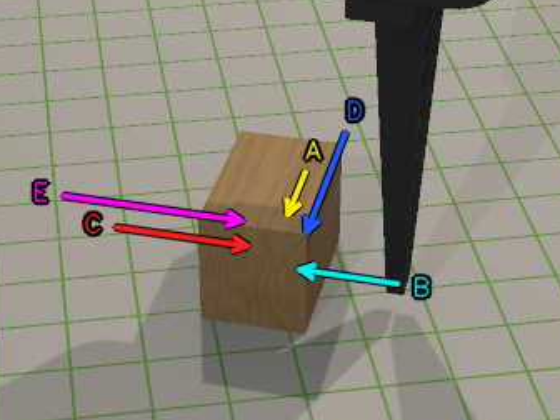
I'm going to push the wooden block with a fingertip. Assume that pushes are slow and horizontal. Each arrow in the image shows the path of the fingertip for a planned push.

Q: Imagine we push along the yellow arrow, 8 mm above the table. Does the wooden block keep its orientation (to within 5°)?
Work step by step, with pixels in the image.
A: The push goes from (305, 171) to (287, 214).
In the image, it goes mostly down.
The center of mass is at (272, 230). Projected to the push's height, it's at (272, 253).
The push's line passes through the center of mass.
Pushing down, through the center of mass, slides it with almost no turn.
Answer: Yes
